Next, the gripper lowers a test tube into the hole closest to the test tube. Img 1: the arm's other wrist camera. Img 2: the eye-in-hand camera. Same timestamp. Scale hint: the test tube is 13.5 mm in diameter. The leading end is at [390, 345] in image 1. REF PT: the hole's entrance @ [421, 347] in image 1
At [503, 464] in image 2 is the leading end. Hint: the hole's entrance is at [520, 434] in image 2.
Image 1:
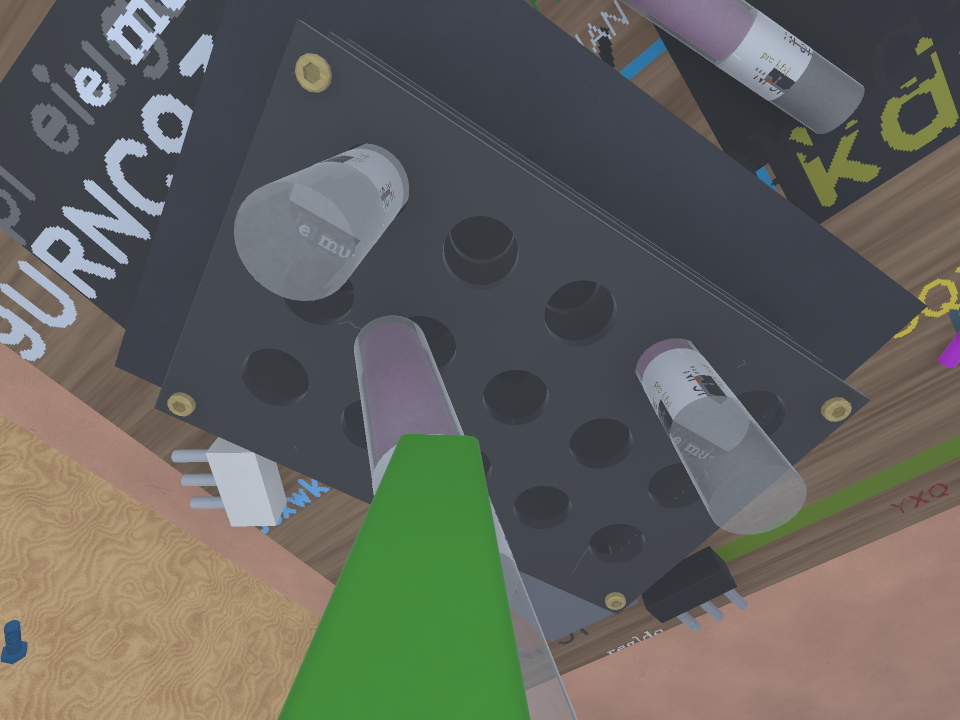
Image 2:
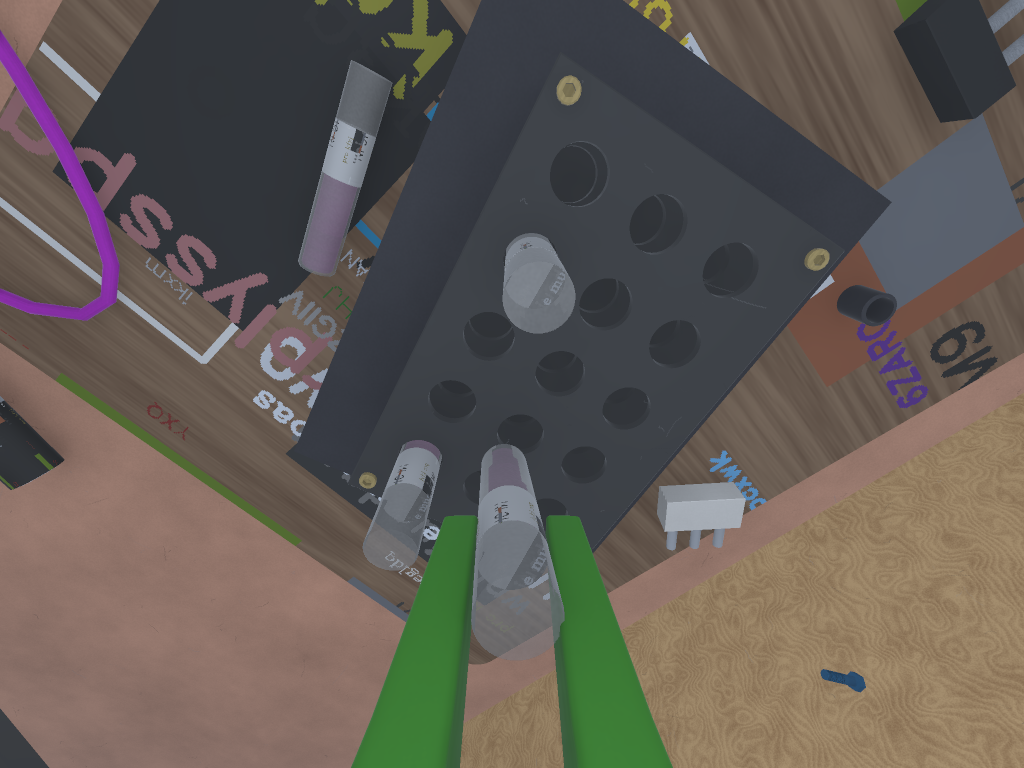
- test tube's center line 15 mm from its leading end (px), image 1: [401, 389]
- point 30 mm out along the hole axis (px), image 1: [398, 434]
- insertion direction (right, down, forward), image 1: [0.02, -0.46, 0.89]
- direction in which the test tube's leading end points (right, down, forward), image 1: [-0.27, -0.49, 0.83]
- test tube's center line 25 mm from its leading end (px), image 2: [506, 497]
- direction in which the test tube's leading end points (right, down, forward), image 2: [-0.05, -0.14, 0.99]
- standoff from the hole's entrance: 9.3 mm
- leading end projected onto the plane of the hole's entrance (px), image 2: [504, 447]
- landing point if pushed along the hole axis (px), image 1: [398, 324]
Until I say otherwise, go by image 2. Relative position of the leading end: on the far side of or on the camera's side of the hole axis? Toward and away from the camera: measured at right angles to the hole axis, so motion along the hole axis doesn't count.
far side
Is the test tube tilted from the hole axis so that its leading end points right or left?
left
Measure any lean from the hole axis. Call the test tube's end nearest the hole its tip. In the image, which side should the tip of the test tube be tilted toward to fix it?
Right
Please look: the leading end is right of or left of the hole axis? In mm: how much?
5.1 mm left
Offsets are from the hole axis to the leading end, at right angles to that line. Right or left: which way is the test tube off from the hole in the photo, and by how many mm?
Left, 5.1 mm
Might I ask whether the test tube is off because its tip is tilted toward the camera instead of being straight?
No
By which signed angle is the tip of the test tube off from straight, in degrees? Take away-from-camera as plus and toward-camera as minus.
+17°
